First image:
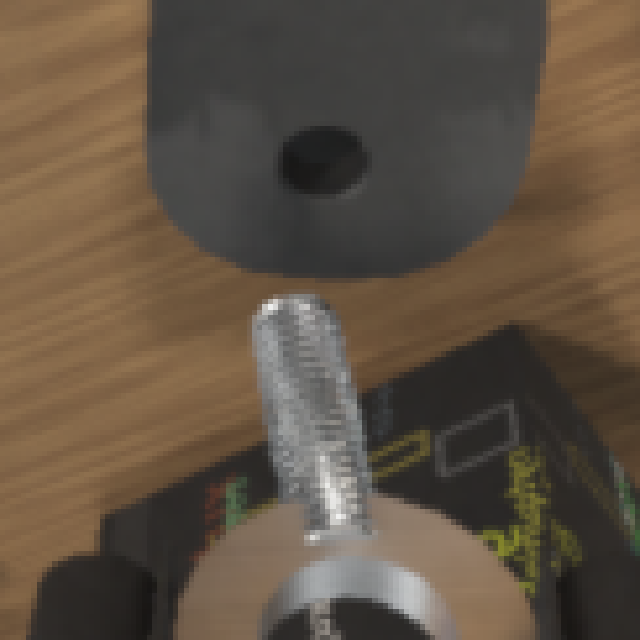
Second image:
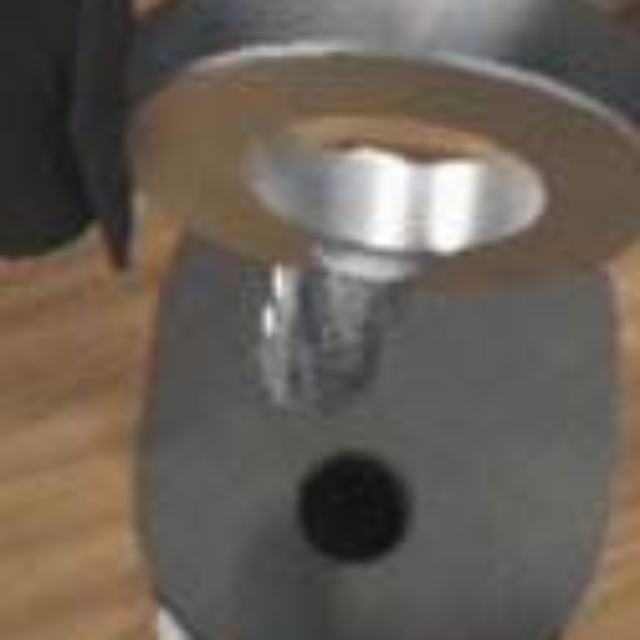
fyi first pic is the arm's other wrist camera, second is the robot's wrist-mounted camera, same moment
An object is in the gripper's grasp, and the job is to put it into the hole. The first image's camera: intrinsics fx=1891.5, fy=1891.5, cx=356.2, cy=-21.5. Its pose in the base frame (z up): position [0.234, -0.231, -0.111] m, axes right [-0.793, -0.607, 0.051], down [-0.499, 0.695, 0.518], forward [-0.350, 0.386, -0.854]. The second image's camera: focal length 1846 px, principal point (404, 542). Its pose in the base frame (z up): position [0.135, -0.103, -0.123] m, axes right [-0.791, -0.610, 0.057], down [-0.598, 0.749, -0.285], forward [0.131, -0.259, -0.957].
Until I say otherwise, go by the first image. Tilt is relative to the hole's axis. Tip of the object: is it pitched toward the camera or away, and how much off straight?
Toward, 4°
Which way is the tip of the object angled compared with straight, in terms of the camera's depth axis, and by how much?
Toward the camera, 4°
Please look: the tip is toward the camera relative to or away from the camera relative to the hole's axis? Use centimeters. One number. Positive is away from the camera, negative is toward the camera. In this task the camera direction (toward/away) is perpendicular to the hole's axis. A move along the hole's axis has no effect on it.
-0.21
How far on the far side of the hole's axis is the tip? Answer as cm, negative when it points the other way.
-0.21
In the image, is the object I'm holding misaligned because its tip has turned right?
No
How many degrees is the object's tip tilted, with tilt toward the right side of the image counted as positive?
-6°
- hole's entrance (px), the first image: (324, 165)
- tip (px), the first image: (294, 323)
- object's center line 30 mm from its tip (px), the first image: (345, 602)
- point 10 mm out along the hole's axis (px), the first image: (327, 227)
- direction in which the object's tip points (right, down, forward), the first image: [-0.16, -0.57, 0.81]
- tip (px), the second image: (315, 362)
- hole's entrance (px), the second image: (355, 507)
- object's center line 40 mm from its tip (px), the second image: (413, 100)
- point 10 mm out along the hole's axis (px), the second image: (359, 468)
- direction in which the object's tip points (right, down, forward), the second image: [-0.16, 0.22, 0.96]
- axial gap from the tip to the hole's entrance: 2.61 cm
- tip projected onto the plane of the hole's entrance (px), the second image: (312, 483)
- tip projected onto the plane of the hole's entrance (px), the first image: (289, 150)
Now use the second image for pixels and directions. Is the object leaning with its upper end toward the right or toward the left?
Its upper end is leaning toward the right.
